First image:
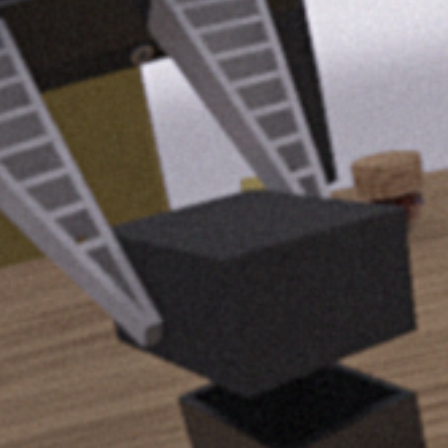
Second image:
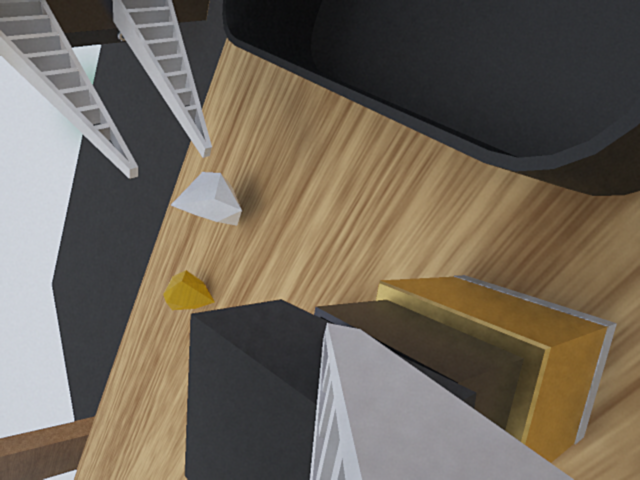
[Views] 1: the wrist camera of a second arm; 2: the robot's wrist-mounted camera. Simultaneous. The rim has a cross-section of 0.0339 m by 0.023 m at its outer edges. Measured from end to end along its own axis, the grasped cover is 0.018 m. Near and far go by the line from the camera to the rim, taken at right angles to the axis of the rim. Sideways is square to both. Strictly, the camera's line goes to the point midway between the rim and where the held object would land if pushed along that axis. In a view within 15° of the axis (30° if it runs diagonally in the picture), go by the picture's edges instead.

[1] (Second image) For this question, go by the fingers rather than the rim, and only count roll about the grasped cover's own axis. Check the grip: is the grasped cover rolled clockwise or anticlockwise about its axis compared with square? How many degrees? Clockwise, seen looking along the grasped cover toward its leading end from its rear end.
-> anticlockwise, 4.6°

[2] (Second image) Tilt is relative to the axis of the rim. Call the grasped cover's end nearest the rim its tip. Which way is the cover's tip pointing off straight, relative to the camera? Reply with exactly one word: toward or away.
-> toward

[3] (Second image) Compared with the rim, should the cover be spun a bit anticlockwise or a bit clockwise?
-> clockwise

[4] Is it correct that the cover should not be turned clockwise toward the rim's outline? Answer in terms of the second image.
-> No

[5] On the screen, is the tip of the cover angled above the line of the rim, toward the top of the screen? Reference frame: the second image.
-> Yes

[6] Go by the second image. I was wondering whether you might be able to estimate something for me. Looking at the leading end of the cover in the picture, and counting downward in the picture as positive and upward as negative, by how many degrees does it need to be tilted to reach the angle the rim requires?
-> +3.1°

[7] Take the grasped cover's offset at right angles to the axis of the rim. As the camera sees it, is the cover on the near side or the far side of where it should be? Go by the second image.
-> the near side

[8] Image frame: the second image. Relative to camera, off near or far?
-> Near

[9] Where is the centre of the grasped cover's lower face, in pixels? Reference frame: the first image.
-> (258, 336)

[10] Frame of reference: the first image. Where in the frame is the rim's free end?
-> (289, 394)

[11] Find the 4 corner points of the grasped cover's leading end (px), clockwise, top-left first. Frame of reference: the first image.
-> (117, 342), (266, 291), (418, 331), (247, 398)

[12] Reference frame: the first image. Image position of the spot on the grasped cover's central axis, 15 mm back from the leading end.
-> (243, 241)

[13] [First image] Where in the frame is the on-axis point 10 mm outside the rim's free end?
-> (275, 334)

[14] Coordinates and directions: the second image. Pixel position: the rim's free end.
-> (363, 396)

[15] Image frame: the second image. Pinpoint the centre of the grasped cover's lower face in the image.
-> (348, 421)

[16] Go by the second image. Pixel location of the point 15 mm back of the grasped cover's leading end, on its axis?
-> (271, 455)

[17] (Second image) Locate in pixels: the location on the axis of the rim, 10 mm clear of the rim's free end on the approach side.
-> (323, 409)

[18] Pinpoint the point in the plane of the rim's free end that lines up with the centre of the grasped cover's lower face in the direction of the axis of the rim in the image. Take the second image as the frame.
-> (383, 408)

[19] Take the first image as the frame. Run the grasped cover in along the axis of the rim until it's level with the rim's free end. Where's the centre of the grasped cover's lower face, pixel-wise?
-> (270, 388)

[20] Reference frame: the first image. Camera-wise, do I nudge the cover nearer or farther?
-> nearer

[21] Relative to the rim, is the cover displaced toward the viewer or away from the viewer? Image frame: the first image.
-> Away from the viewer
